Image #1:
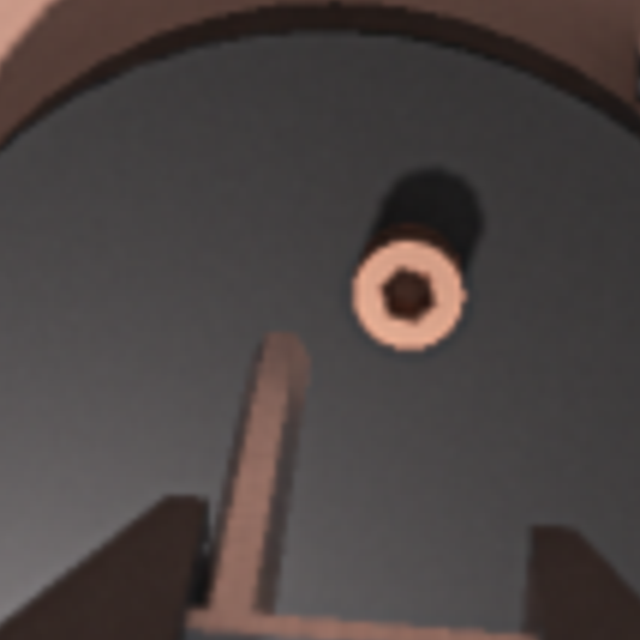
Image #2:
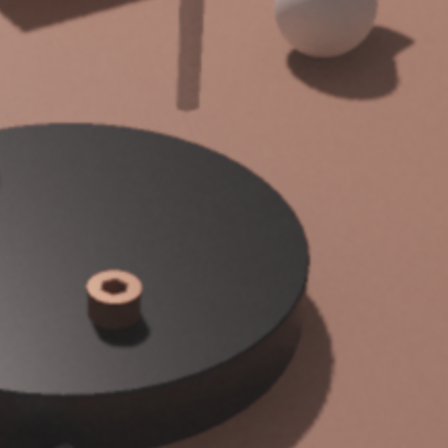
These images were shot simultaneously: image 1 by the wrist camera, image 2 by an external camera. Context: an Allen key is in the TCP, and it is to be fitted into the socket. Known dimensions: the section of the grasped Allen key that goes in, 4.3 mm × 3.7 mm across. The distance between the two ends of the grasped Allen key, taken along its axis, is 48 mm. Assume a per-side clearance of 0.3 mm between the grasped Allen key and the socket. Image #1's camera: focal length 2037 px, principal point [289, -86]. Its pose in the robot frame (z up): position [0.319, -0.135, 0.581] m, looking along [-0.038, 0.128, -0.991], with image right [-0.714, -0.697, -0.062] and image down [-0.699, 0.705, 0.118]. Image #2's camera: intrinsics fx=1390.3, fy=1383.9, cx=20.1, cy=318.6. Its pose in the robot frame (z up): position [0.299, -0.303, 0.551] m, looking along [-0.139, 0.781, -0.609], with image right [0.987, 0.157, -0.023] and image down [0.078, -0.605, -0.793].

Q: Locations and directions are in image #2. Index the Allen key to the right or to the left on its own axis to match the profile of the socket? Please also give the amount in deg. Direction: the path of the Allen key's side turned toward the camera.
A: Unclear from this view: probably between 33° left and 2° left. A closer look or another angle would help.

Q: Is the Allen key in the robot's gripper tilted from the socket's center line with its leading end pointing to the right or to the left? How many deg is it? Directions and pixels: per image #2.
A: 0°

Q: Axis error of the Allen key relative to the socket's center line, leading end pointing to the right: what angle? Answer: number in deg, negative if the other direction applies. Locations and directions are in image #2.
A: 0
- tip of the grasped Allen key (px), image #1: [281, 356]
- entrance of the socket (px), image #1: [408, 295]
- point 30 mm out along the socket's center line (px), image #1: [406, 411]
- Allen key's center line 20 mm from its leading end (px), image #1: [262, 461]
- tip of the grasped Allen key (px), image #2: [187, 106]
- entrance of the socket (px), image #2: [114, 286]
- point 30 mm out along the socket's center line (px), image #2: [117, 148]
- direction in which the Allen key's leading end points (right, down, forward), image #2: [0.03, 0.79, 0.61]
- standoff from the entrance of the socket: 38.1 mm
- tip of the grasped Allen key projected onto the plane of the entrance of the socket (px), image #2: [176, 286]
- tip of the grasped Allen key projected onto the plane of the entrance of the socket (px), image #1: [308, 219]

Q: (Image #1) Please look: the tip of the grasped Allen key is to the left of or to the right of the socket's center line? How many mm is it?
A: 9.9 mm left
